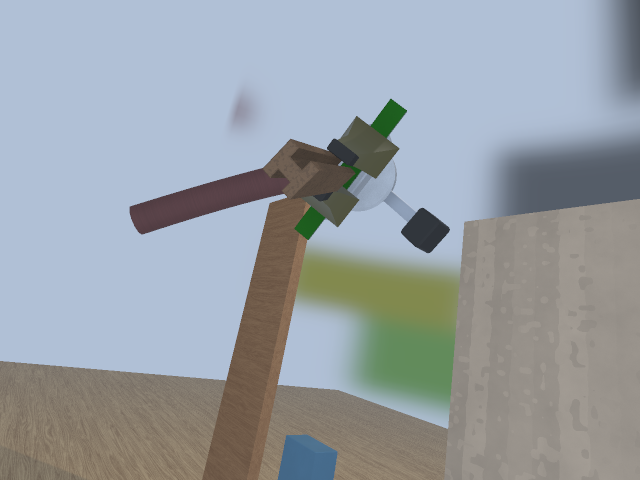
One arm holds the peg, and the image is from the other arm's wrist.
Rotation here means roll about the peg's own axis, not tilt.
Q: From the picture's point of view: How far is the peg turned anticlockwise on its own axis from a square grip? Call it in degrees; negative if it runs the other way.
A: -10
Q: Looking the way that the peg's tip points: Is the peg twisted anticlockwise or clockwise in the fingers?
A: Anticlockwise
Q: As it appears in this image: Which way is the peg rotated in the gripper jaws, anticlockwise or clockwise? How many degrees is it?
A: 10° clockwise
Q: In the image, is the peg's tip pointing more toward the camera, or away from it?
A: Toward
